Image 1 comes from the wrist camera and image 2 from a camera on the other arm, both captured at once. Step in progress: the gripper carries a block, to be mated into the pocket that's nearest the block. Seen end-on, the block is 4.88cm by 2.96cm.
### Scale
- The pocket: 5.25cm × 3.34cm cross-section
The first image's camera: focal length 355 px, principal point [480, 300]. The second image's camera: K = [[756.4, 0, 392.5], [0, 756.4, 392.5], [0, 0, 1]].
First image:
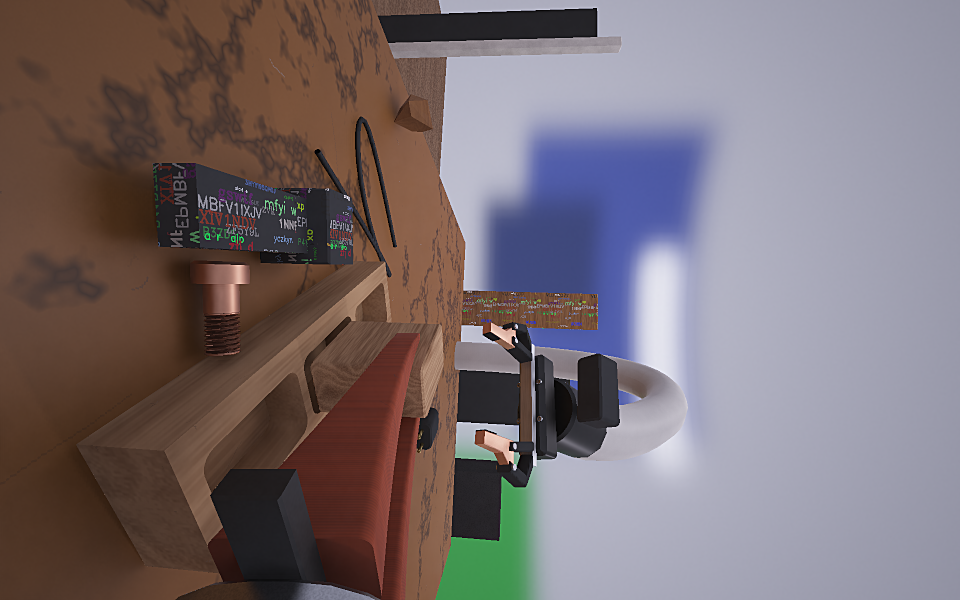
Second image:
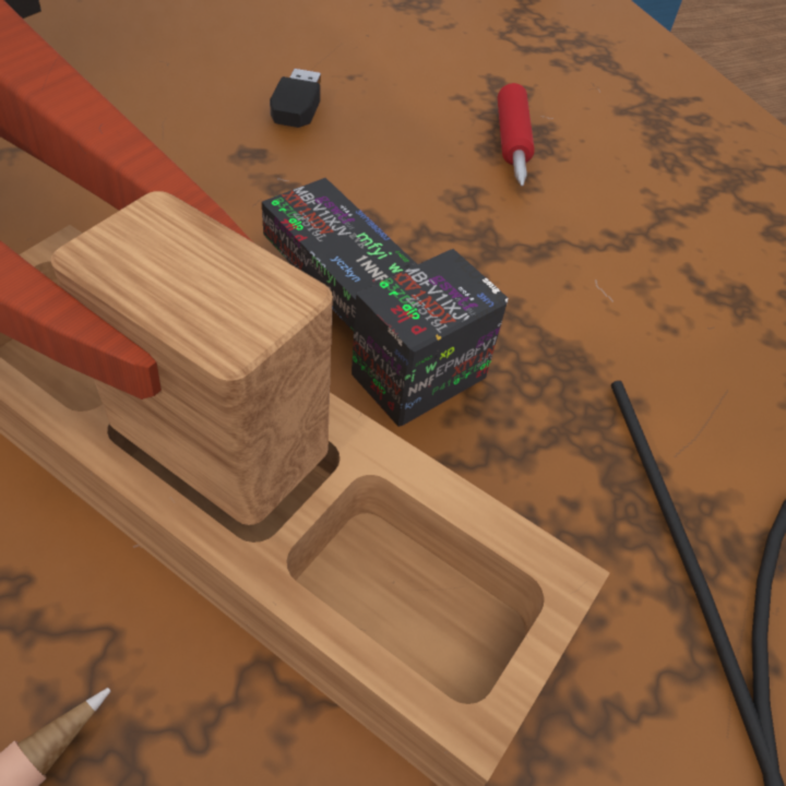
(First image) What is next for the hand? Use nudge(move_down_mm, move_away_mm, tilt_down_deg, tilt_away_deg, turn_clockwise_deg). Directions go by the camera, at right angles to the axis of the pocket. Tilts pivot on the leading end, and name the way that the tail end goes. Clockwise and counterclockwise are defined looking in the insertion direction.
nudge(-0.8, 1.1, 0, 0, 0)
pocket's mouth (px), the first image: [334, 361]
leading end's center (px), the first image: [337, 362]
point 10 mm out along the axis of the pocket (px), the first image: [352, 361]
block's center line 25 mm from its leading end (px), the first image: [382, 364]
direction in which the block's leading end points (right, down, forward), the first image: [-1.00, -0.03, 0.08]
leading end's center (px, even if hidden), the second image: [218, 434]
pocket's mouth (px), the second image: [223, 442]
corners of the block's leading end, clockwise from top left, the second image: [107, 420], [190, 354], [329, 448], [251, 528]
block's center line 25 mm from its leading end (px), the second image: [207, 369]
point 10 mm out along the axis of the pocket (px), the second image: [219, 418]
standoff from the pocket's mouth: 2 mm
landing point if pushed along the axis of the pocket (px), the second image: [219, 439]
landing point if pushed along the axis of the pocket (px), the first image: [333, 362]

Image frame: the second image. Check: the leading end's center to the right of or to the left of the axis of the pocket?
left

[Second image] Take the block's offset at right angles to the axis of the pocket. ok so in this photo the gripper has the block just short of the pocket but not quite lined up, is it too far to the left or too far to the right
too far to the left

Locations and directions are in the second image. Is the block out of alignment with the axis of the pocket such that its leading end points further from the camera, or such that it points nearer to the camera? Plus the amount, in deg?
0°
